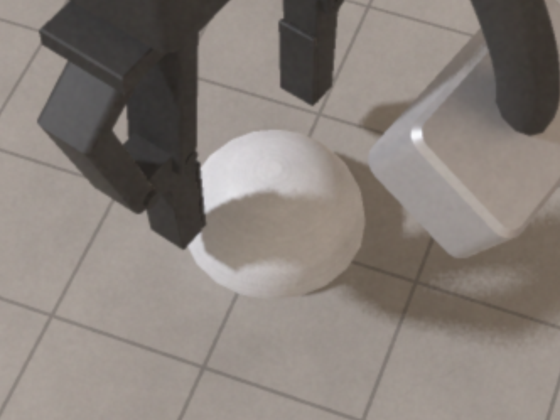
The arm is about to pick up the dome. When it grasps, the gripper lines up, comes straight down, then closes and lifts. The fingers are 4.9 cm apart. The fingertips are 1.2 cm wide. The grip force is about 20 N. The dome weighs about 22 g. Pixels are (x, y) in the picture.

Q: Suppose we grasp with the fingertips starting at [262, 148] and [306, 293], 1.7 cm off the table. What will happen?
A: A finger hits the dome on the way in.
